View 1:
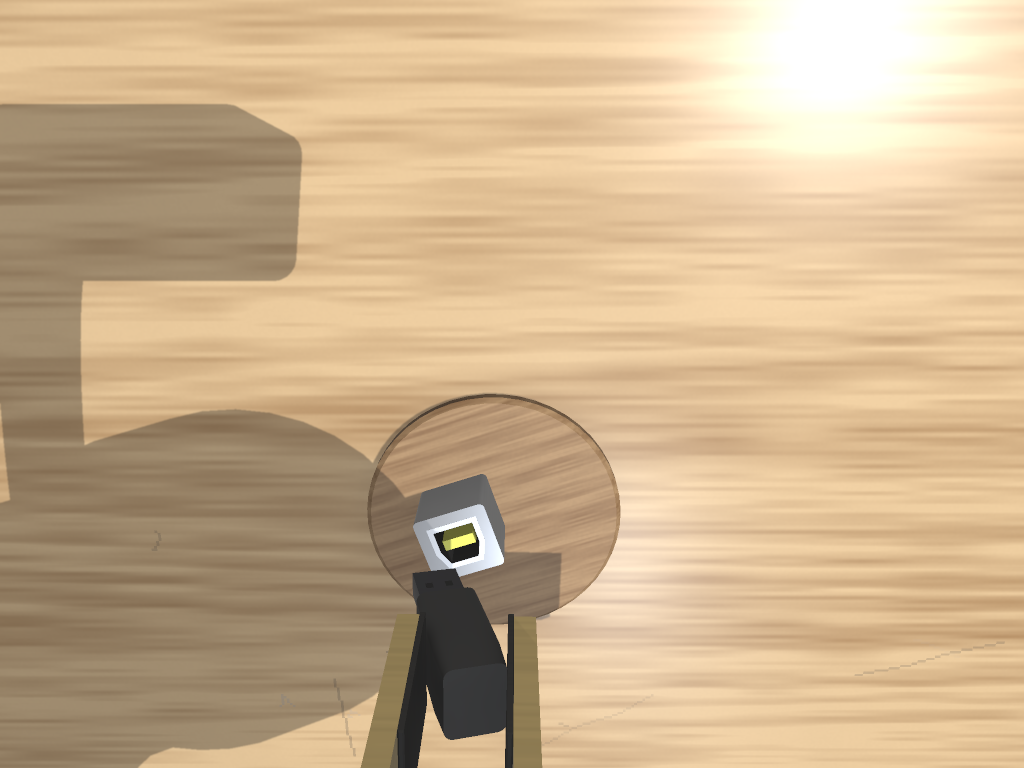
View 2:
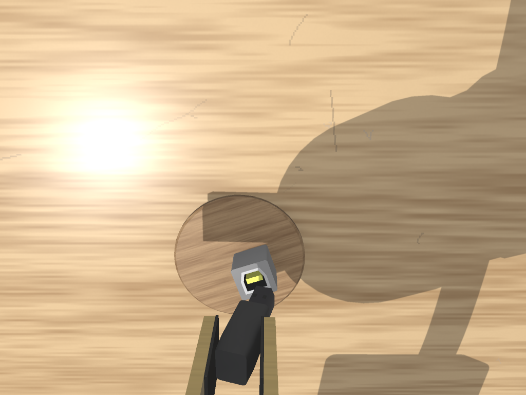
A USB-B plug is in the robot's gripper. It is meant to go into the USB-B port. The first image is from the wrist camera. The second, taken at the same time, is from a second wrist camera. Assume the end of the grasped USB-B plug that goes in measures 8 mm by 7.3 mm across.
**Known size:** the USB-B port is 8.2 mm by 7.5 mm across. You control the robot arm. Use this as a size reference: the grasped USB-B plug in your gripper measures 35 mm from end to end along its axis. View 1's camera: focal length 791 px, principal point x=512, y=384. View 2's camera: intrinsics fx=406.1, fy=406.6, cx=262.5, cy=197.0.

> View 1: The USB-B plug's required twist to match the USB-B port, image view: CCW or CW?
CCW
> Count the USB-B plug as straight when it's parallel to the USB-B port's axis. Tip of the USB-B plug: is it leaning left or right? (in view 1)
Left.
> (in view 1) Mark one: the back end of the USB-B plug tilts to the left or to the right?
right
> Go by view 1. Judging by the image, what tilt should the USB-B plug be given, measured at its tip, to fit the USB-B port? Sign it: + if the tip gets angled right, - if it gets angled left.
15°
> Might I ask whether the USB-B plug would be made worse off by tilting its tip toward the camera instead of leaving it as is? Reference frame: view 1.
No
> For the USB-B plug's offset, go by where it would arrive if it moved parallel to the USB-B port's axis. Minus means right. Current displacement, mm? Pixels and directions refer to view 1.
3.5 mm
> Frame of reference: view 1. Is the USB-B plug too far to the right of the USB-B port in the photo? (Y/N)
N
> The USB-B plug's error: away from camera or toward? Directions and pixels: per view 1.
Away from the camera.
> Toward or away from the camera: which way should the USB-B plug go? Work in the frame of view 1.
Toward the camera
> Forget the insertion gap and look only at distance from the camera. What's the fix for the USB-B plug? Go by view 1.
Move it toward the camera.
